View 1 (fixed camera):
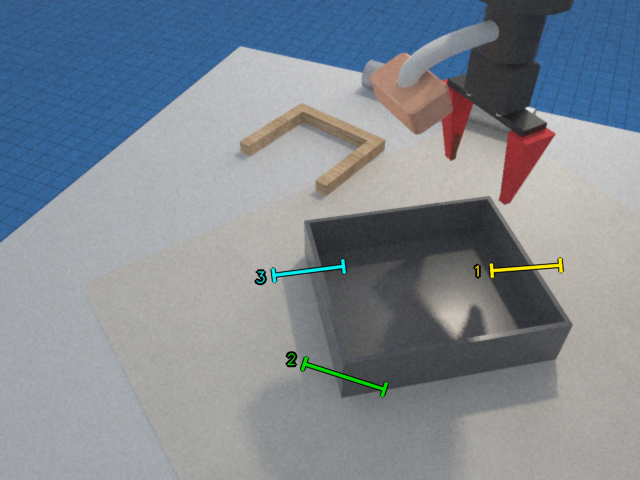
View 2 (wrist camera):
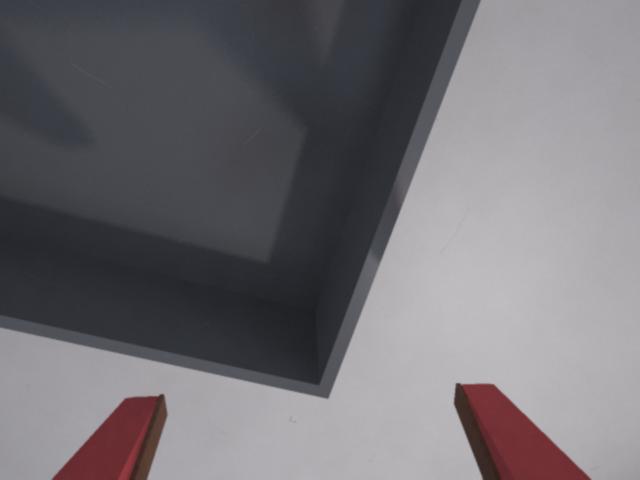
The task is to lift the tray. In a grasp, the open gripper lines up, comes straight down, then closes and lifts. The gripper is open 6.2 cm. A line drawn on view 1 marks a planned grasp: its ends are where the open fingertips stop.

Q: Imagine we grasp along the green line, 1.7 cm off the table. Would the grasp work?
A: No.
